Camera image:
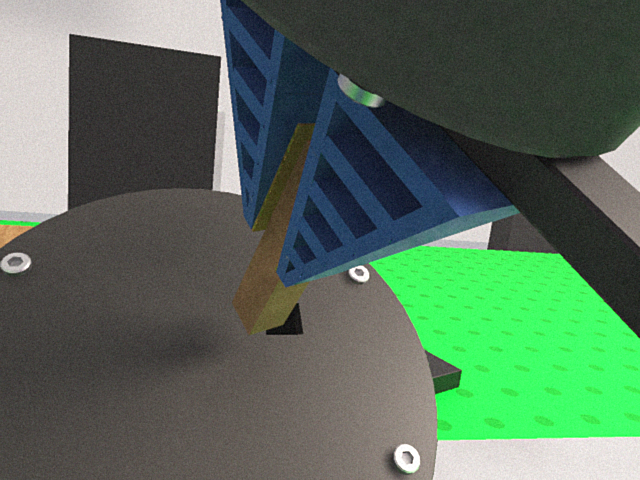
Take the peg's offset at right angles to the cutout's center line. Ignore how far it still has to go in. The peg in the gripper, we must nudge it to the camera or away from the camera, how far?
Away from the camera, 8 mm.
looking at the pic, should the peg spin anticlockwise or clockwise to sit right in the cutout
clockwise
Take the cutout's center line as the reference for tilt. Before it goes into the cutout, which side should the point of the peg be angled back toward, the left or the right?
It should be angled back toward the right.
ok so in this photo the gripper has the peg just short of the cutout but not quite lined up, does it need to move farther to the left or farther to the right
farther to the right
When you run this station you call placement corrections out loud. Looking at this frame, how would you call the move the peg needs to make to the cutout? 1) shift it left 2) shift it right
2
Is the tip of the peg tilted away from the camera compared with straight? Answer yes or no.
no
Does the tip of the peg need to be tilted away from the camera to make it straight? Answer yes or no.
yes
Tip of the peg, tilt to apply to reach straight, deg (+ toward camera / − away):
-3°
